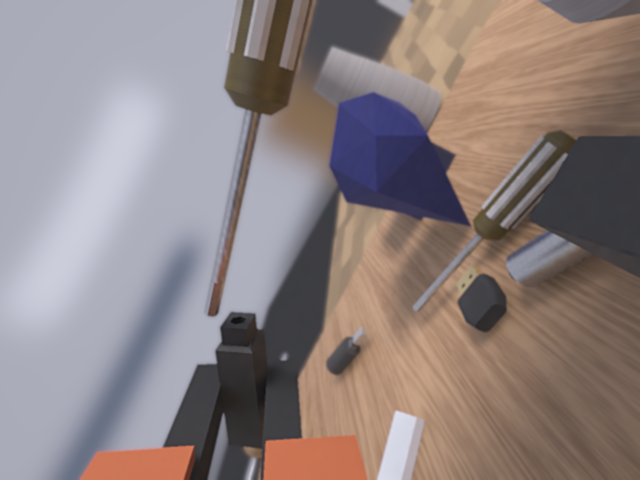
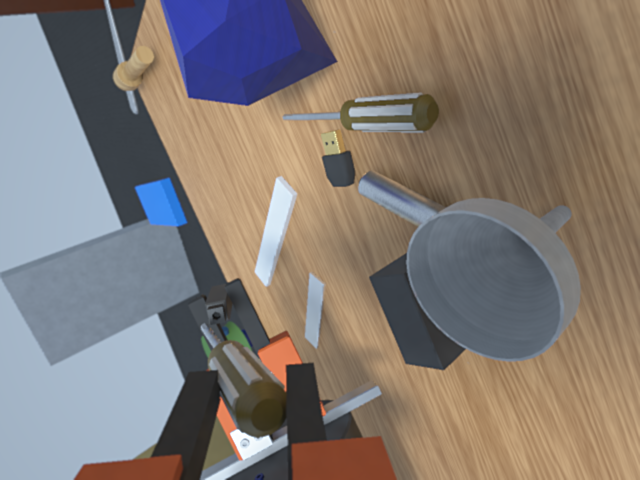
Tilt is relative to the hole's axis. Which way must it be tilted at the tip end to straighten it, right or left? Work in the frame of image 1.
right

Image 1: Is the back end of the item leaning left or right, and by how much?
Right, 17°

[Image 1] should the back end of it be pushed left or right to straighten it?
left

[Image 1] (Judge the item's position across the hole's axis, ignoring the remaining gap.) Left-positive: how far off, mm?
6.7 mm

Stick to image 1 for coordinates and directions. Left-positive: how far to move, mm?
-6.7 mm
